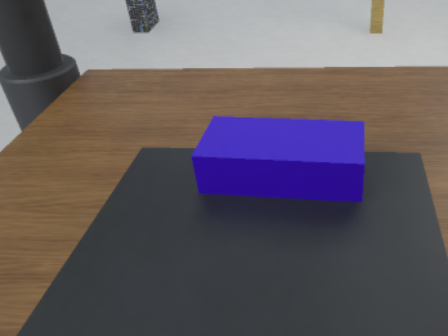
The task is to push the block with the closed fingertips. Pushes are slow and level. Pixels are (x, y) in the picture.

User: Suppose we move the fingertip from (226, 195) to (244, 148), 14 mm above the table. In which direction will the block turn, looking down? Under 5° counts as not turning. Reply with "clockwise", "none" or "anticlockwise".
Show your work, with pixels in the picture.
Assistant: In the picture, it goes mostly up.
The center of mass is at (283, 156). Projected to the push's height, it's at (283, 161).
The push's line passes left of the center of mass.
Pushing up, left of the center of mass, turns it clockwise.
Answer: clockwise
